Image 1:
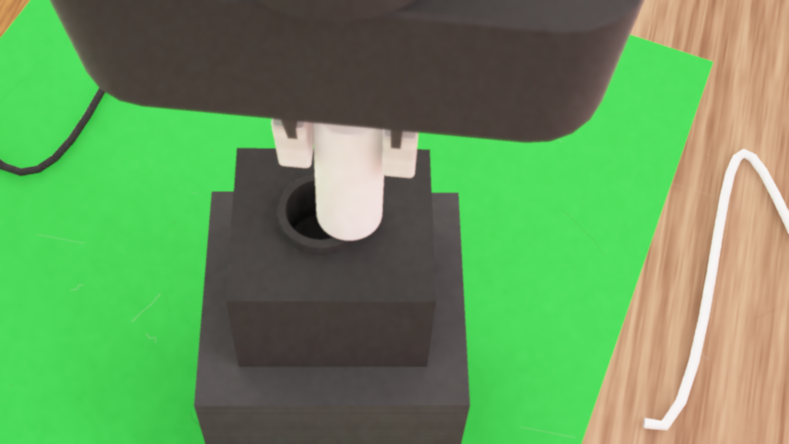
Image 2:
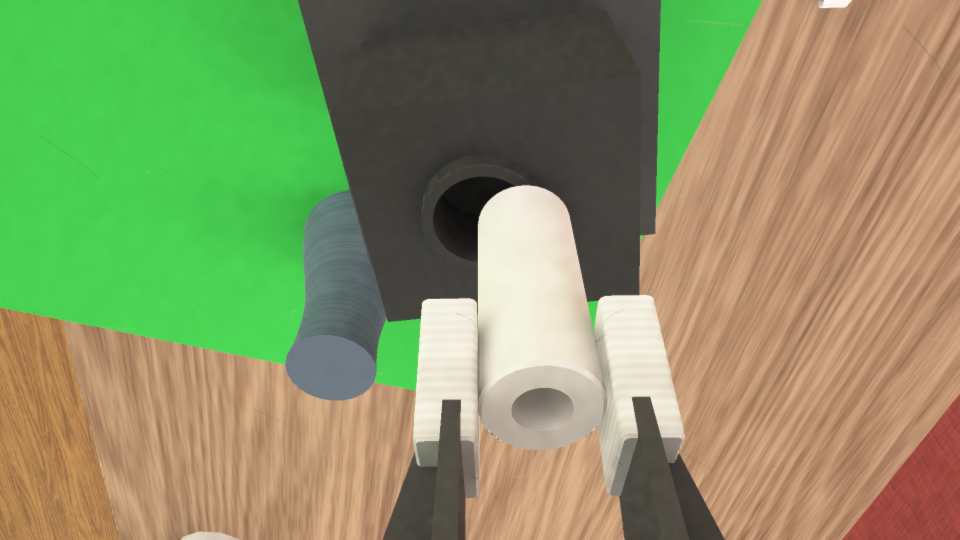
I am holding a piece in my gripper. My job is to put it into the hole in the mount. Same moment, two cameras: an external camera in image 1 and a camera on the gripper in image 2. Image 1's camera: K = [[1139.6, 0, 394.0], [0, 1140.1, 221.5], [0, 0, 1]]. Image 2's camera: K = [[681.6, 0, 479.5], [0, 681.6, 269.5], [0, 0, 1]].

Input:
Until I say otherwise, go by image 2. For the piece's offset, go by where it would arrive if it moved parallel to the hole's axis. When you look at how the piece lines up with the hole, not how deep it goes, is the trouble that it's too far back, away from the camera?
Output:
Yes
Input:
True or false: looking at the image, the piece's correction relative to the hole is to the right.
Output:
False
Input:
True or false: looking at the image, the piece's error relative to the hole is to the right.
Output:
True
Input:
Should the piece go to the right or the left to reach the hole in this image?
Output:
The left
